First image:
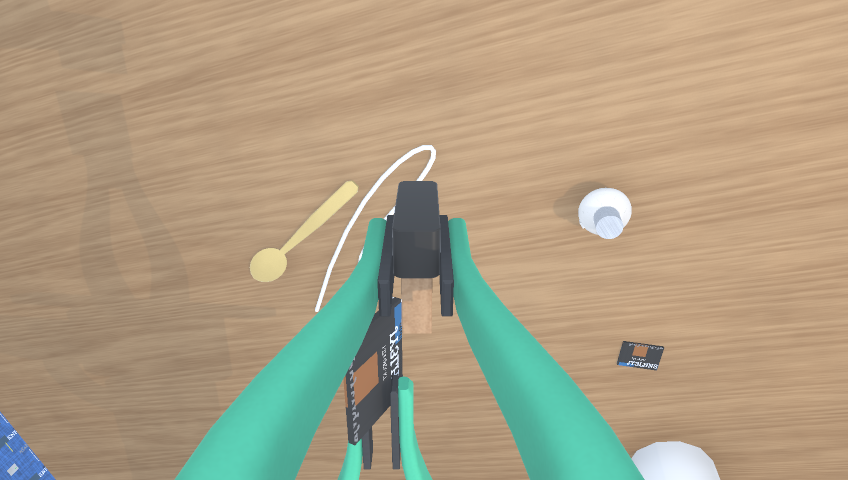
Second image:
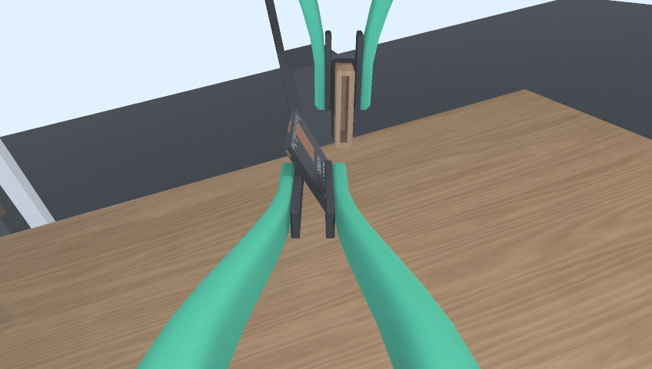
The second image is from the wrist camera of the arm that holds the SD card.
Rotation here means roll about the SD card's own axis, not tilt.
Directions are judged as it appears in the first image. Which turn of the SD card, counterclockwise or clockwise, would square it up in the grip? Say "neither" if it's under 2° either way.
counterclockwise
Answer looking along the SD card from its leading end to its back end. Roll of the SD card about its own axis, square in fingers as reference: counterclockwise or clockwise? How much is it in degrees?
clockwise, 29°
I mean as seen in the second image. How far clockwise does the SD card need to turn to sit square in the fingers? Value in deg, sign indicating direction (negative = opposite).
29
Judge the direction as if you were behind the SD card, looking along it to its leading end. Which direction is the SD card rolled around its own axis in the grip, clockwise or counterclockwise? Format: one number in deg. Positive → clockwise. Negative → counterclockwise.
-29
